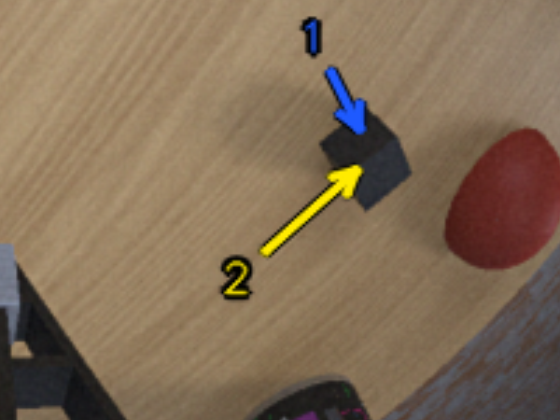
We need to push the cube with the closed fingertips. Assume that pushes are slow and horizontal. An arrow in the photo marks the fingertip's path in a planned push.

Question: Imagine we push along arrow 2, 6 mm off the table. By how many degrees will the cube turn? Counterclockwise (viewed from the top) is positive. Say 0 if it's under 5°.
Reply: 44
